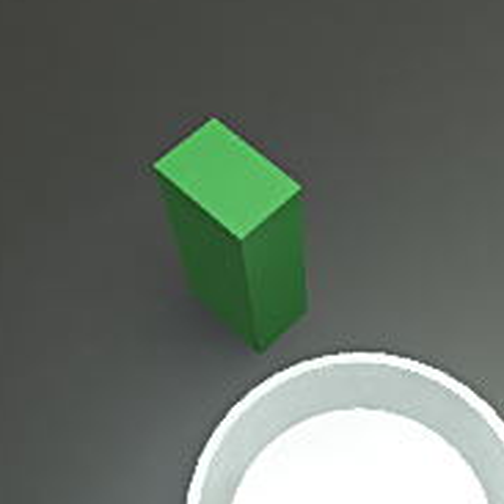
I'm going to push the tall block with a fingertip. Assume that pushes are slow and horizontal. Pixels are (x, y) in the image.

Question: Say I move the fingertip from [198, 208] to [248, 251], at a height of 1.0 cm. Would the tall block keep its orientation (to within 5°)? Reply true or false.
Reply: false
